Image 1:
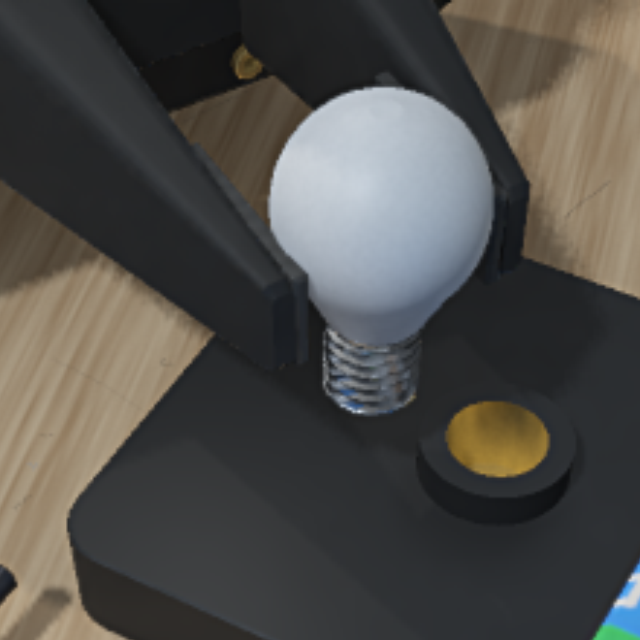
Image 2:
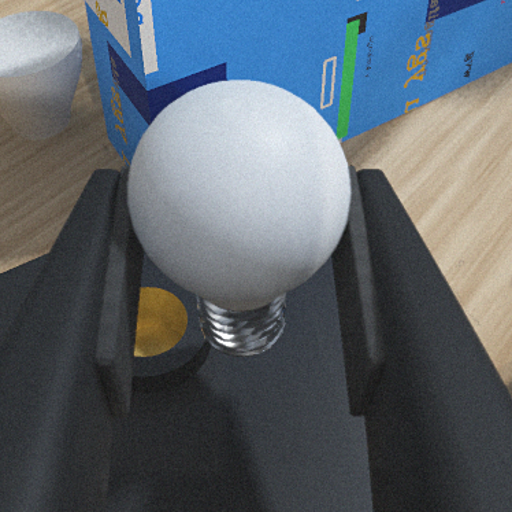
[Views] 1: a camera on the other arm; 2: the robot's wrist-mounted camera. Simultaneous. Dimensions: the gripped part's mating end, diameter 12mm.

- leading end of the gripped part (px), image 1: (371, 383)
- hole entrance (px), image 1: (497, 438)
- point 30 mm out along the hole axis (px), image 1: (525, 254)
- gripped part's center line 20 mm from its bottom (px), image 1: (378, 255)
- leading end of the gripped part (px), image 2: (242, 322)
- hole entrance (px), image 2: (145, 320)
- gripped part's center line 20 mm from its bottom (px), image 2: (240, 230)
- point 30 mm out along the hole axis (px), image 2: (119, 191)
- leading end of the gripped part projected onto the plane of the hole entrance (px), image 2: (242, 360)
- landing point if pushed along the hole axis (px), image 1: (367, 444)
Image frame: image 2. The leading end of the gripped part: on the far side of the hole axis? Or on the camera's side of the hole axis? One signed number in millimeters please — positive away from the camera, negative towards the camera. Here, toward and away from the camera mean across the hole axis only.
-9.3
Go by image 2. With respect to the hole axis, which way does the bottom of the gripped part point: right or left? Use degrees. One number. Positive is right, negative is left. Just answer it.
0
